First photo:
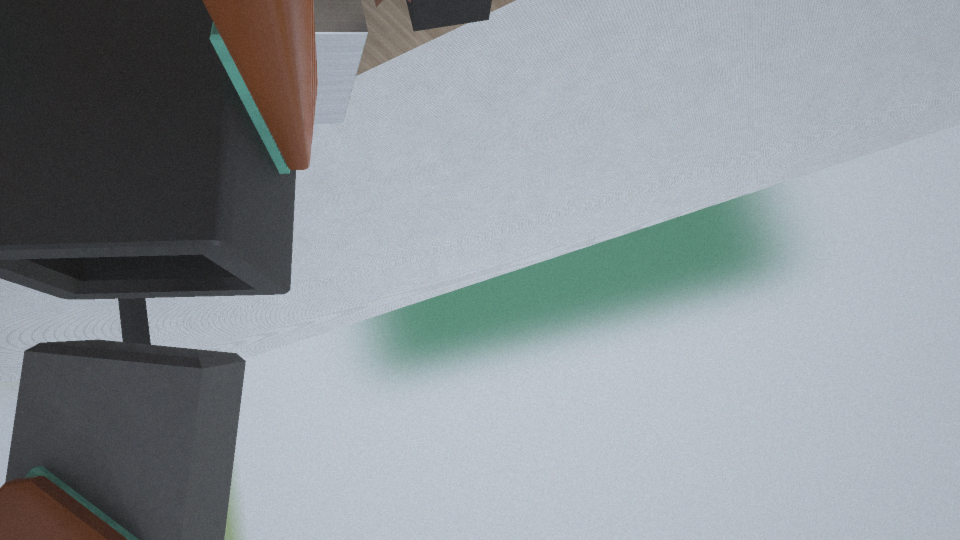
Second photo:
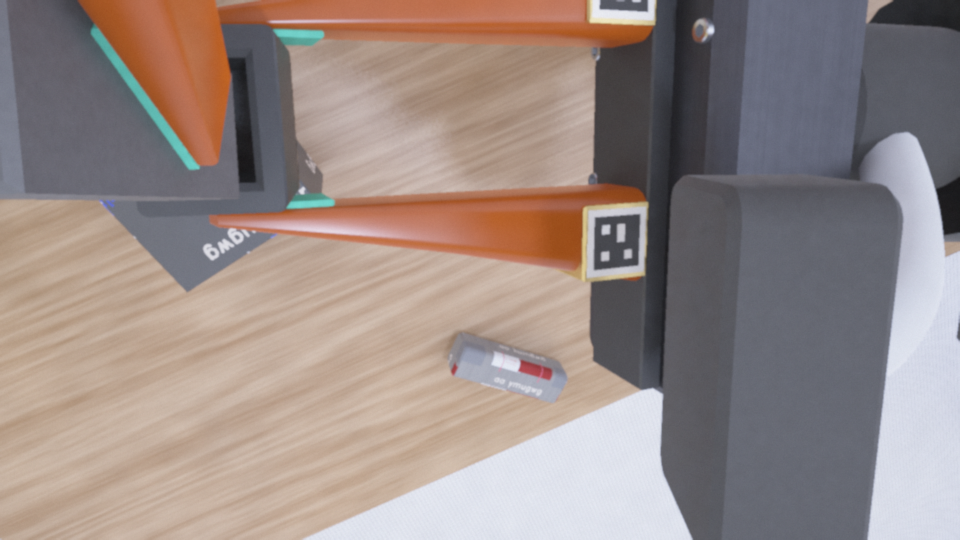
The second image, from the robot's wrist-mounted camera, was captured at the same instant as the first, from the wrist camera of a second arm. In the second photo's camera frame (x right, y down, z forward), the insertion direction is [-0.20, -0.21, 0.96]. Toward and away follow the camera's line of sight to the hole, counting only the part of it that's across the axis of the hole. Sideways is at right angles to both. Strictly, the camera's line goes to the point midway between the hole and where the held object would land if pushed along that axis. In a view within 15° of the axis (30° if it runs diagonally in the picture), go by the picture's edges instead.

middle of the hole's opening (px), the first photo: [132, 276]
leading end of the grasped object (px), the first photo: [144, 348]
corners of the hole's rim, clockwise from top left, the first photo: [1, 263], [194, 258], [241, 287], [80, 291]
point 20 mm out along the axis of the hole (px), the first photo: [112, 461]
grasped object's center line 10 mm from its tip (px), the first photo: [132, 440]
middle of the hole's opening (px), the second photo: [205, 122]
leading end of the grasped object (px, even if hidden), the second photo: [197, 138]
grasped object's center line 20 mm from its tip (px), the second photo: [129, 121]
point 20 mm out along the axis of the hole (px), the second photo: [174, 121]
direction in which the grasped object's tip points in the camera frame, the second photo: [-0.02, -0.10, 0.99]
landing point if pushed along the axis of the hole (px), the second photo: [208, 137]
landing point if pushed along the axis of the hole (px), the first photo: [152, 275]
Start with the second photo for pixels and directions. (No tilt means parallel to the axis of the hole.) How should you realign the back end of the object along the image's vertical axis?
Tilt it down
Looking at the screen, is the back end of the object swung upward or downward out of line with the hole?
upward
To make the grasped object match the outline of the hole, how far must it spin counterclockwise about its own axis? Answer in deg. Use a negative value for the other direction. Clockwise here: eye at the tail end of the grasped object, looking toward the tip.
0
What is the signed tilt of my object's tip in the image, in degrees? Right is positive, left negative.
10°
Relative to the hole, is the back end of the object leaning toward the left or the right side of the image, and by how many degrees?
Toward the left side, 10 degrees
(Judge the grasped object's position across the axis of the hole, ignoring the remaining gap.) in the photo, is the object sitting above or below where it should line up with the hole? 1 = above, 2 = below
2
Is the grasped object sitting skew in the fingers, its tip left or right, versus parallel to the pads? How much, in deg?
0°
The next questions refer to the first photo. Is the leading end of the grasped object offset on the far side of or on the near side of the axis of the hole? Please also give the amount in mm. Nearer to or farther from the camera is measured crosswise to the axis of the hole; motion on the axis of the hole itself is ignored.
1.3 mm to the near side
